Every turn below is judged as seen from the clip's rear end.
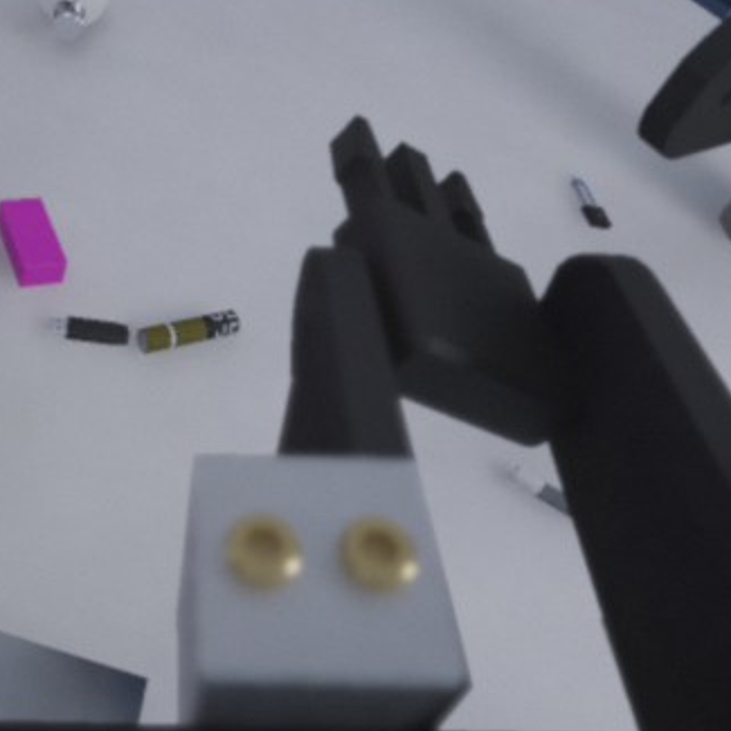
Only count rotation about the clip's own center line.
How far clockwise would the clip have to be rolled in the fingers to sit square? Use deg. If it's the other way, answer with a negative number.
-31
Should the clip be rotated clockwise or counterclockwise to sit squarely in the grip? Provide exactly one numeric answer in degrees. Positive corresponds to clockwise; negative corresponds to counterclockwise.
-31
